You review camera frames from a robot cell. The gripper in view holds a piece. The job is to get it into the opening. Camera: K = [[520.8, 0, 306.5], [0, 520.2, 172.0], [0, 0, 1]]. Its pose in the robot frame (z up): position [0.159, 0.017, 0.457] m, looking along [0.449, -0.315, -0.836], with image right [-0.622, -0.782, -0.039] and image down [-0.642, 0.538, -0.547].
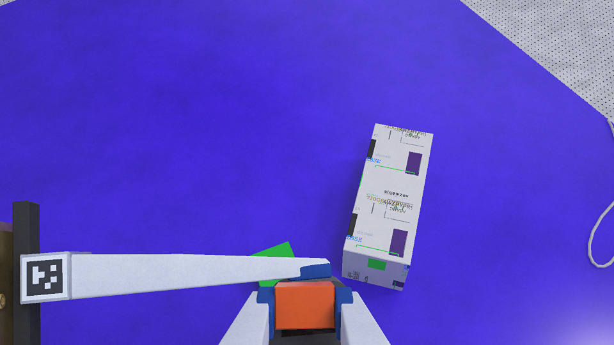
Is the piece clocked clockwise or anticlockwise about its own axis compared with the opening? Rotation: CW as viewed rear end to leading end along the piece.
clockwise
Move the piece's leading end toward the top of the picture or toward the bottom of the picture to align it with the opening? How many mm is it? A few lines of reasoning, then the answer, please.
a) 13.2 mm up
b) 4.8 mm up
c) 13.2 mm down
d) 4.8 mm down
Leading end at (304, 300), opening at (307, 314)
Gap along the axis ≈ 0.2 mm
Pushed straight in, it lands at (304, 300)
Its miss has a component of 14.1 px toward the top of the picture
Scale that way ≈ 2.91 px/mm
Offset = 14.1 / 2.91 = 4.8 mm
Final answer: d
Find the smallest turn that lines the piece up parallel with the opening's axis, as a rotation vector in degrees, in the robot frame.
[0, 0, 0]
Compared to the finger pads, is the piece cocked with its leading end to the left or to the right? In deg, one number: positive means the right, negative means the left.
0
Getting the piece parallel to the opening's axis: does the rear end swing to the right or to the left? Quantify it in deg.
0°
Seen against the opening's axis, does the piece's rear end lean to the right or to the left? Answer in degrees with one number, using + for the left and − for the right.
0
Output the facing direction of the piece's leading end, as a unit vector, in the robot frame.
[0.35, -0.23, -0.91]
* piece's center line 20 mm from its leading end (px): (304, 306)
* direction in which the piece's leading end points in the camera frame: [0.00, 0.15, 0.99]
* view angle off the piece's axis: 5°
